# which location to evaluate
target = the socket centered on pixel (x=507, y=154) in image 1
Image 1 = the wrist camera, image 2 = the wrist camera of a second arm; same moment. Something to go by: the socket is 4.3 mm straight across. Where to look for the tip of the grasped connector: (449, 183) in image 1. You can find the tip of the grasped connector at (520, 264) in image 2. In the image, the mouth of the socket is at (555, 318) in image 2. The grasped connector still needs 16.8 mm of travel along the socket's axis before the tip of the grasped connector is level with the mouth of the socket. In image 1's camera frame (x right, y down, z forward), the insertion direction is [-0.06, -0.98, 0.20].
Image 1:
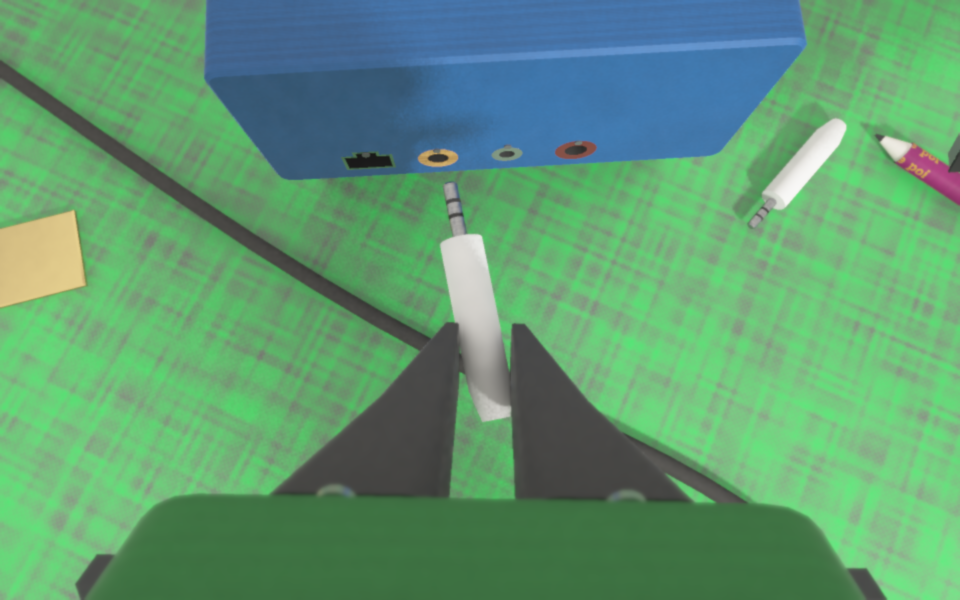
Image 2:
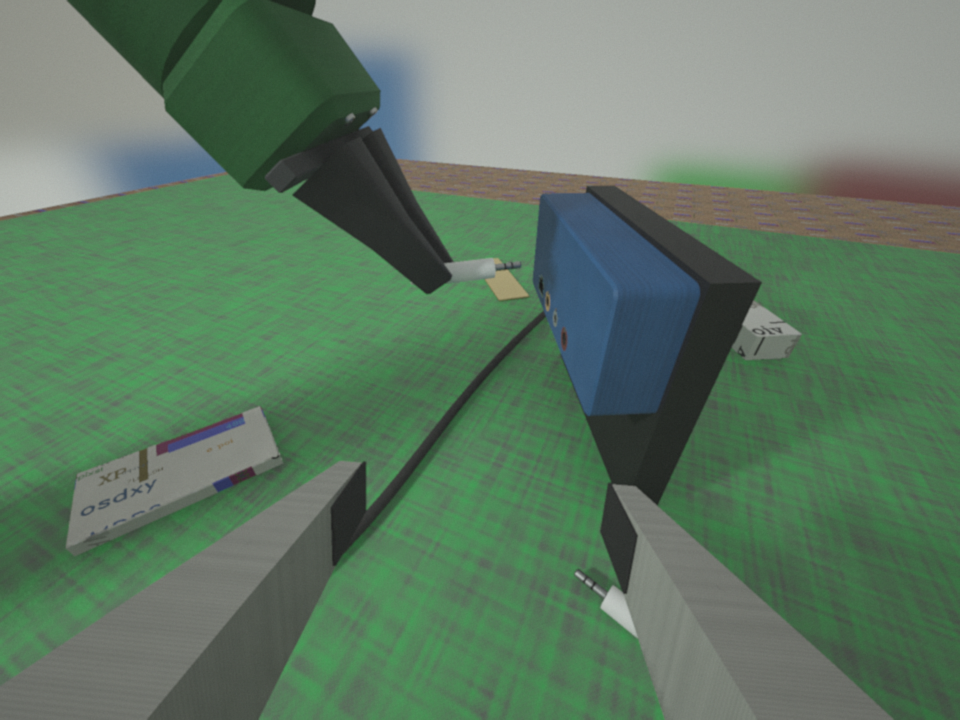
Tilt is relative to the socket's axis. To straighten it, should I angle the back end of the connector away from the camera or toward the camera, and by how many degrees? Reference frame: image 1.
Toward the camera, 3 degrees
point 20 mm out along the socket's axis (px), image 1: (512, 224)
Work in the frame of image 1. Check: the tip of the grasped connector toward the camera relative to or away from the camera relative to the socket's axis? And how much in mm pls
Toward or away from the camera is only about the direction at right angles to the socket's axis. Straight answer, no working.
toward, 23 mm
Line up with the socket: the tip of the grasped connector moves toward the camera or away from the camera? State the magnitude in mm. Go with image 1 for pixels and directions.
away, 23 mm
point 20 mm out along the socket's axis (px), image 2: (515, 319)
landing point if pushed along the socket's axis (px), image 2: (553, 263)
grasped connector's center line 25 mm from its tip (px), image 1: (470, 287)
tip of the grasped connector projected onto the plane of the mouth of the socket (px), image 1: (445, 116)
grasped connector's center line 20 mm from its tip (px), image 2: (481, 269)
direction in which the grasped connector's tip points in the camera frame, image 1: [-0.20, -0.97, 0.15]
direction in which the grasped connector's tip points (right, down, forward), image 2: [0.98, -0.15, 0.13]
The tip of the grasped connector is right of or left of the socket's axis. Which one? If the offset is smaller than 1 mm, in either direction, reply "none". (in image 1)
left
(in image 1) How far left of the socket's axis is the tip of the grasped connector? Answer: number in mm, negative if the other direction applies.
+15
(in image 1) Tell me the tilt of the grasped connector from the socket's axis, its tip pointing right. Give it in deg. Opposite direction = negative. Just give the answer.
-8
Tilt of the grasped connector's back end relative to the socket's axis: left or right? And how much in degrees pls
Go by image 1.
right, 8°
